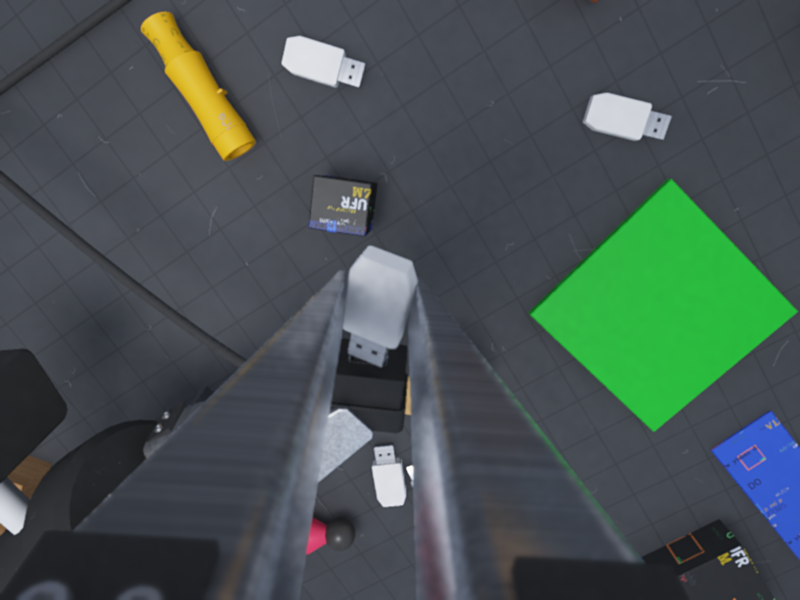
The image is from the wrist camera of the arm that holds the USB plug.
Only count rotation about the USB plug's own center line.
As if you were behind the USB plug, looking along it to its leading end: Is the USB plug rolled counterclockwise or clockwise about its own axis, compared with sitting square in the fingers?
Clockwise
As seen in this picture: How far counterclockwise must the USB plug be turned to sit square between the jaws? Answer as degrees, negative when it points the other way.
19
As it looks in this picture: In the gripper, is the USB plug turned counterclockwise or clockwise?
Clockwise
